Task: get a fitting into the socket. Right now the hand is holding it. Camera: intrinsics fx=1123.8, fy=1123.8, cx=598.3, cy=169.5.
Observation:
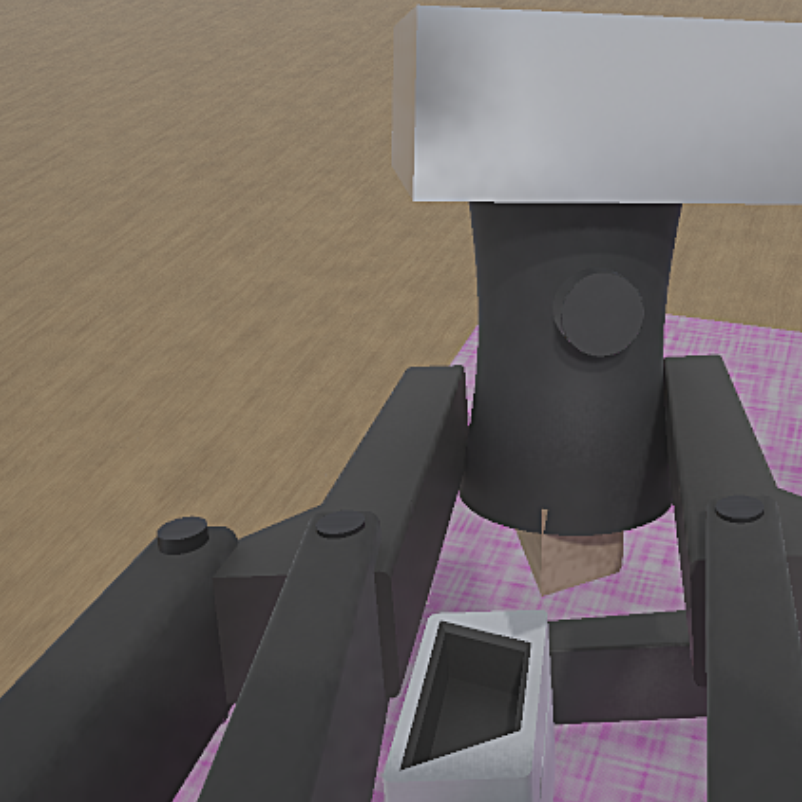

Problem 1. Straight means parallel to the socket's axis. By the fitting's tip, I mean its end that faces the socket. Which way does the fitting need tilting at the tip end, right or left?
Right
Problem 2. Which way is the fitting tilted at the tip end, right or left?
Left
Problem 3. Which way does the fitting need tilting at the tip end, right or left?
Right
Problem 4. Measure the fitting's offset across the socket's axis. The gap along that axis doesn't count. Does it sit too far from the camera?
Yes.
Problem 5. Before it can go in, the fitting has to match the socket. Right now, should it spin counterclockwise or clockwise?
clockwise
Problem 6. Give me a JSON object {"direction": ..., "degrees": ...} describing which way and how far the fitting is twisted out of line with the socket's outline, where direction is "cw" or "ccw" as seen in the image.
{"direction": "ccw", "degrees": 13.7}
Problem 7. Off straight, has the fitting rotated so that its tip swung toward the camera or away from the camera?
Toward the camera
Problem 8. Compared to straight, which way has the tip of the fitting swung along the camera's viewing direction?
Toward the camera
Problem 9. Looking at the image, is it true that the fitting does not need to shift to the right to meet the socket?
Yes
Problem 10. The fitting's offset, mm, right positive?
14 mm
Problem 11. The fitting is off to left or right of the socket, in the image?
Right
